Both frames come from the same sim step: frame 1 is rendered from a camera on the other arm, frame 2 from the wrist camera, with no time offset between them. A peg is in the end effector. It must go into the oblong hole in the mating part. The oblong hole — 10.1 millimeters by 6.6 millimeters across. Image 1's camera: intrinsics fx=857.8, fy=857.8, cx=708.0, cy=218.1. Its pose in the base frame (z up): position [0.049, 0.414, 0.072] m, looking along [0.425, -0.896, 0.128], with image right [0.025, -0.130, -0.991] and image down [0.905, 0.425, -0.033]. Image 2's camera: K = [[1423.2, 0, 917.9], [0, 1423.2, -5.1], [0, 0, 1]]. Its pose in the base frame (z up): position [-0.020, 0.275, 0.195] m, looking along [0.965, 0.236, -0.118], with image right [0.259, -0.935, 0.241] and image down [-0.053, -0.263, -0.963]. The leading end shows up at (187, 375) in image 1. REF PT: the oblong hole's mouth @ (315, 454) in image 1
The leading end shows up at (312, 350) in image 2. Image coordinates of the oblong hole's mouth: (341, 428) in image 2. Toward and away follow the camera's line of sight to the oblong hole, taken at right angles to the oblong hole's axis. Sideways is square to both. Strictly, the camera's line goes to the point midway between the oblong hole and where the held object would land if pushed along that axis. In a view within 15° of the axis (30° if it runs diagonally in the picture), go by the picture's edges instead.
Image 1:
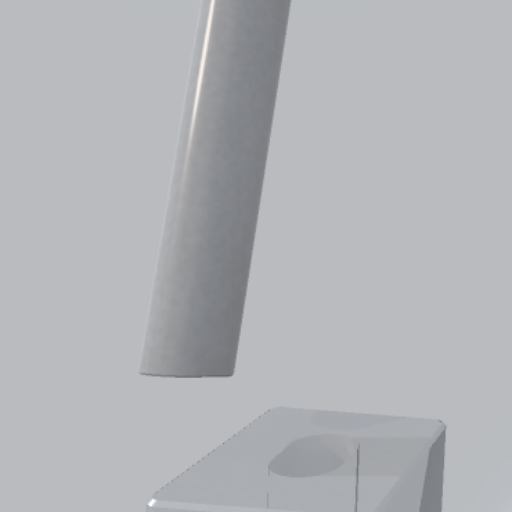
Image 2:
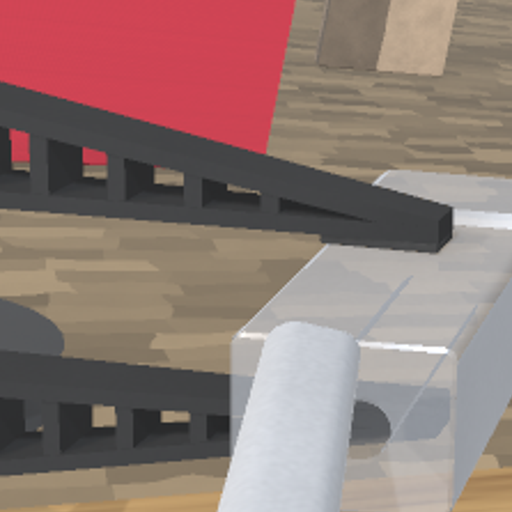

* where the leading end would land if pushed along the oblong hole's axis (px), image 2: (340, 319)
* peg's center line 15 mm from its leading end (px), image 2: (297, 427)
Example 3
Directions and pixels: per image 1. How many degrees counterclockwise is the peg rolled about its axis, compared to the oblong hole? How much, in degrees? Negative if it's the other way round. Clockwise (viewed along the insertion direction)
-17
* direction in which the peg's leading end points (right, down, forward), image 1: [-0.07, 0.99, -0.15]
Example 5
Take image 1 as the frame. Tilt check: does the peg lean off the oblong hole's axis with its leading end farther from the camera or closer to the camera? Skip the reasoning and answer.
closer
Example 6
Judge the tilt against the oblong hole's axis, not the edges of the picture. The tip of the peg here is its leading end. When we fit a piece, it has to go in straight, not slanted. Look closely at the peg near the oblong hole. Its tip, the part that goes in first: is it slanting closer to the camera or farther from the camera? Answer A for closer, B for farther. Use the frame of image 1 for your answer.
A
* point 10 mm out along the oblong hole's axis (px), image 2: (303, 480)
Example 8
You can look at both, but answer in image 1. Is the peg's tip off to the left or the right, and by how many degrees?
The left, 7°
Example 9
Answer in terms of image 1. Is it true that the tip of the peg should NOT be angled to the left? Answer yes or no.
yes
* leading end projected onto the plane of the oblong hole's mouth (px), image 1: (186, 445)
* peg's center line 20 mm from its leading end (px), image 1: (220, 169)
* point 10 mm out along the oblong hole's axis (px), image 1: (318, 355)
